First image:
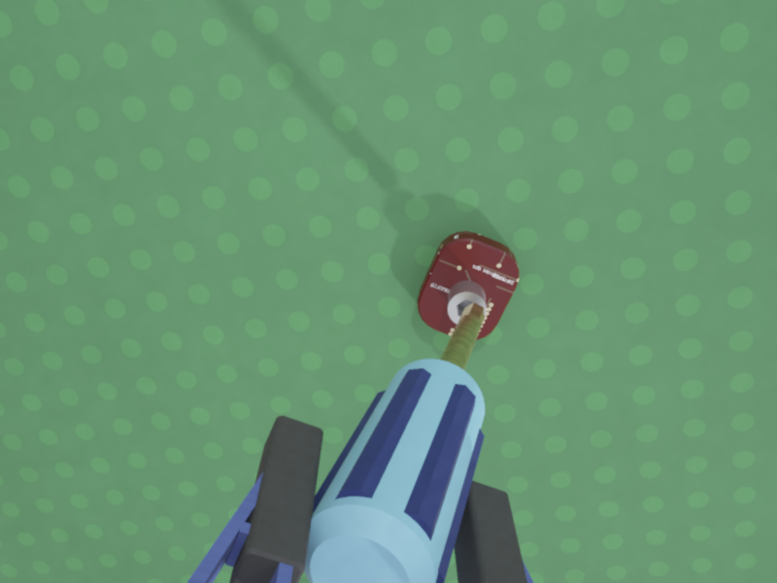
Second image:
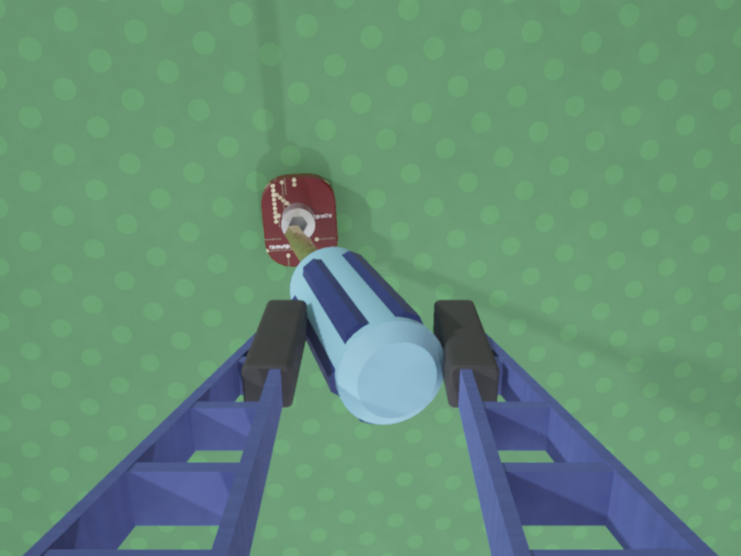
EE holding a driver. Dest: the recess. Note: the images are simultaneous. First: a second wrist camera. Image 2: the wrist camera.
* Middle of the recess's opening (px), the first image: (466, 309)
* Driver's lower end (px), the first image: (475, 312)
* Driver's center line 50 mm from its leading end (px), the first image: (440, 392)
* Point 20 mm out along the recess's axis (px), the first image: (467, 341)
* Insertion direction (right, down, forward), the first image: [0.09, -0.40, 0.91]
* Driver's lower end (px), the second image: (293, 233)
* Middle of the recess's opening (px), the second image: (298, 224)
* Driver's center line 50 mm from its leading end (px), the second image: (326, 280)
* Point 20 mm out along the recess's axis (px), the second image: (297, 241)
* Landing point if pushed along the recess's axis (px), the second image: (293, 230)
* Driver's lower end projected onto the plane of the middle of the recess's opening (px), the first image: (474, 306)

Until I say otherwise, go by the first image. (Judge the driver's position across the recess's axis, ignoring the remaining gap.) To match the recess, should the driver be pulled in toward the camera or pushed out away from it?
Pushed out

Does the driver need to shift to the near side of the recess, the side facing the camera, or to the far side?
far

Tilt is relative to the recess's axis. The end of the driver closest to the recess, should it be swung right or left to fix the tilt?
It should be swung left.

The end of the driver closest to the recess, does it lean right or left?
It leans right.

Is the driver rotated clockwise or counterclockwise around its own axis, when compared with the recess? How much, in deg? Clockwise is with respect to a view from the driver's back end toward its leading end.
Clockwise, 2°

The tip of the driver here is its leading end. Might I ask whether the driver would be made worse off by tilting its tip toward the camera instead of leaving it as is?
No

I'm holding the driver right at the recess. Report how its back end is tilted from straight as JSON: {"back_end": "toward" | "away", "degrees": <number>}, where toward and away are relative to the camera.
{"back_end": "toward", "degrees": 4}

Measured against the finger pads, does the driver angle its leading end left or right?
Right

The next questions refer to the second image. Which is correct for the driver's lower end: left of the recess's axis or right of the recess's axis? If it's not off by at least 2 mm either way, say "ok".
ok

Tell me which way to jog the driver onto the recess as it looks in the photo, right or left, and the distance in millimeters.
Right, 1.5 millimeters

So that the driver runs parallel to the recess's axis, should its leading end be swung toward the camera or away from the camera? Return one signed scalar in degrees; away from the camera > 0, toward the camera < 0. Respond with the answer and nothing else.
-2

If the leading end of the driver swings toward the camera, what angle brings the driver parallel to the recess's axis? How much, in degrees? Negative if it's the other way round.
2
